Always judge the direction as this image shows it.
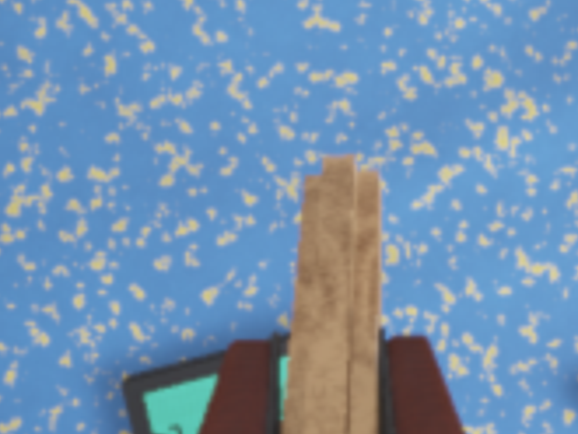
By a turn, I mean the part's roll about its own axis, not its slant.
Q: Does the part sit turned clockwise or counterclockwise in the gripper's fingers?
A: counterclockwise
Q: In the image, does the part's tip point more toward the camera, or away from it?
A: away
